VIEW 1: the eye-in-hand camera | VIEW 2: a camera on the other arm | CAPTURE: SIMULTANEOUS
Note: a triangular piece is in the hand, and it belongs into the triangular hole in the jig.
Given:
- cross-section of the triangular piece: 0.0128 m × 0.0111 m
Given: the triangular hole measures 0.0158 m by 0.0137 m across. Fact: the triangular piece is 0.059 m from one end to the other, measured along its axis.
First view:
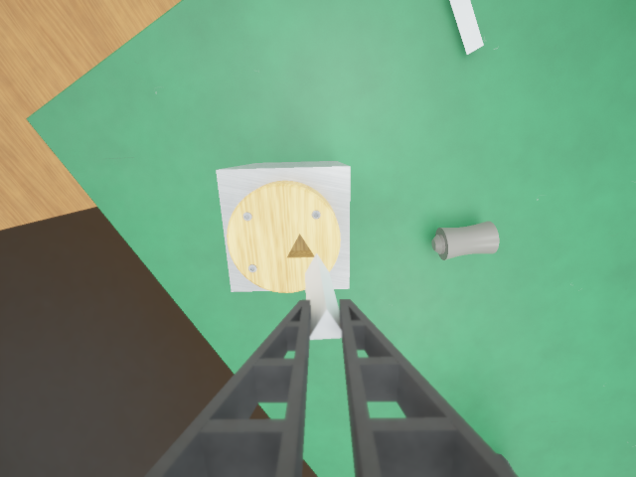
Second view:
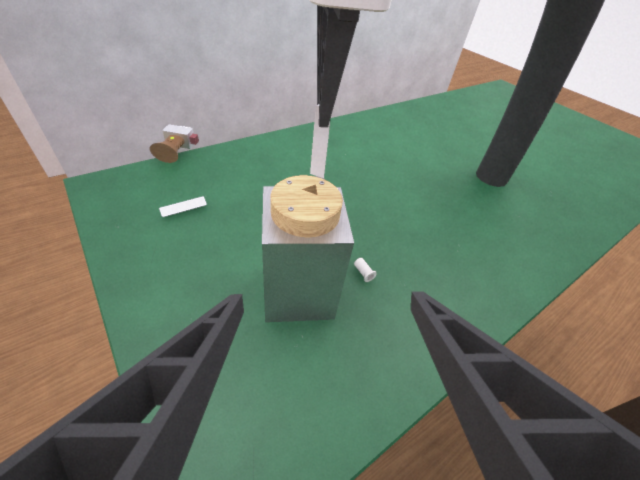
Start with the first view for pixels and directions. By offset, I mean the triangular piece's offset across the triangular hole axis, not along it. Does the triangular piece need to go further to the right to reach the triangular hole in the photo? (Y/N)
N

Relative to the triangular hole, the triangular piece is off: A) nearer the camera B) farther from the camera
B

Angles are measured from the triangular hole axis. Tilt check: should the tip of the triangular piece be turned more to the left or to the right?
right
